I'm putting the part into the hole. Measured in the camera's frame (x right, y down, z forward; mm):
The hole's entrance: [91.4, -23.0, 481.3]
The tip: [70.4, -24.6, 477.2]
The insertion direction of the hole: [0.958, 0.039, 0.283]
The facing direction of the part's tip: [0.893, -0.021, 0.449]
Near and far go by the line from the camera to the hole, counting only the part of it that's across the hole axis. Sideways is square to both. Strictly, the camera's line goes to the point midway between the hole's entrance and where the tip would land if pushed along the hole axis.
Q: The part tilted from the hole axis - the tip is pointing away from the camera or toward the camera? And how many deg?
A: Away, 11°
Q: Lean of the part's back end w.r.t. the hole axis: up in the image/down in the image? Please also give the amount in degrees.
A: Down, 3°
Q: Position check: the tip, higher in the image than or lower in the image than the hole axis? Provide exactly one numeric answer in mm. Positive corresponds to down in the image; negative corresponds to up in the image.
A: -1
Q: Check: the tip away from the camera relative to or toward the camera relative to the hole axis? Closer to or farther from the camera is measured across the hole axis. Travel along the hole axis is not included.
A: Away
